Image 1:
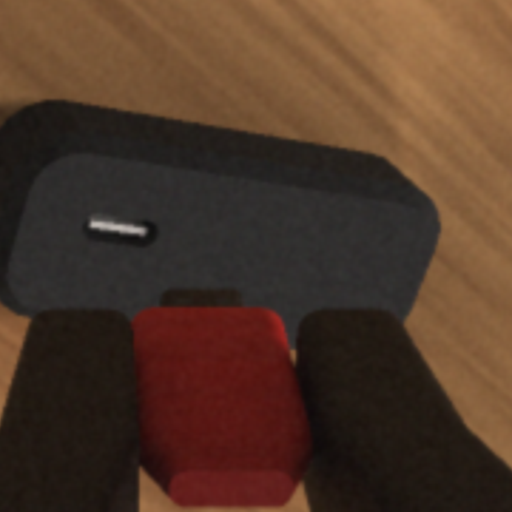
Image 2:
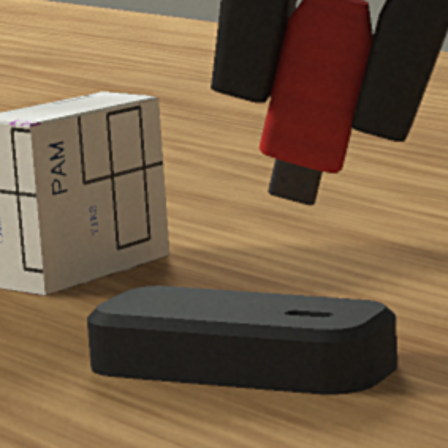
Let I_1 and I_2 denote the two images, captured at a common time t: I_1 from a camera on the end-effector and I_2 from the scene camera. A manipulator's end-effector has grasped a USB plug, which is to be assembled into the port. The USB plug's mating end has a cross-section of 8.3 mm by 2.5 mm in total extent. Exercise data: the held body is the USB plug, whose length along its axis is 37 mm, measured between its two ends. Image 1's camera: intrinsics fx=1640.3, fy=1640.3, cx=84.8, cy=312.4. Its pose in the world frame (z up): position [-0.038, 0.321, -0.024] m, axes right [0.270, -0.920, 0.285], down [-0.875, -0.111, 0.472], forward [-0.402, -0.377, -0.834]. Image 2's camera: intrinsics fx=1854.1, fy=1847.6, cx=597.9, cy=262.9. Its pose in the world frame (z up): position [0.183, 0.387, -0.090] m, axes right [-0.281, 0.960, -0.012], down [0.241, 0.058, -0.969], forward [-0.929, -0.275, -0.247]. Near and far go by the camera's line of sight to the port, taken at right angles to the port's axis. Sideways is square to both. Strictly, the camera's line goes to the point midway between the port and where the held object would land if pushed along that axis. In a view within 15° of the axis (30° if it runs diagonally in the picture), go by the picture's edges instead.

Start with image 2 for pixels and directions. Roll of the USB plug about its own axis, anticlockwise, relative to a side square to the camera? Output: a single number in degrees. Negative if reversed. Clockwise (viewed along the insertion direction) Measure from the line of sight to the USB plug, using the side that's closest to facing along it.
-6.0
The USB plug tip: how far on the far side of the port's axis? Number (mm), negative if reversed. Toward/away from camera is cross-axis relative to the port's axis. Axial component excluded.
-2.1
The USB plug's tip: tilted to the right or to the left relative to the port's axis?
left
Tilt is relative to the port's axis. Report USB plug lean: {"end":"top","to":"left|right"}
{"end":"top","to":"right"}
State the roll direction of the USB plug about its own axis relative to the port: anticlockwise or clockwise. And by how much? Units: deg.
anticlockwise, 15.7°
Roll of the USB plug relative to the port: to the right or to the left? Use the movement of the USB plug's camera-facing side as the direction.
right
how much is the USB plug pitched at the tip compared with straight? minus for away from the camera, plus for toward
-7.7°
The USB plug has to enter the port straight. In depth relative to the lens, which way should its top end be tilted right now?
Away from the lens
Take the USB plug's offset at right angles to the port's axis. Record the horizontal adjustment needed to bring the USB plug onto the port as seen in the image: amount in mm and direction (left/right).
2.0 mm right
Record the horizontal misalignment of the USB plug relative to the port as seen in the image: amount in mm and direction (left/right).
2.0 mm left
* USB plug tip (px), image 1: (201, 299)
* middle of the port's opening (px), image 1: (120, 230)
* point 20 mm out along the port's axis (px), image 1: (181, 317)
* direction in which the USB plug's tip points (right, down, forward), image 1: [0.00, -0.42, 0.91]
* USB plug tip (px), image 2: (291, 198)
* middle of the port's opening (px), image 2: (308, 313)
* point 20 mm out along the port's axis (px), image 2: (302, 202)
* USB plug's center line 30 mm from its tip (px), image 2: (330, 32)
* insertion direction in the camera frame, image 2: [0.01, 0.97, 0.25]
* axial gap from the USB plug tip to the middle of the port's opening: 21.2 mm
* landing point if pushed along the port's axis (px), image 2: (297, 317)
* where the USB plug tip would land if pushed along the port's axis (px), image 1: (134, 209)
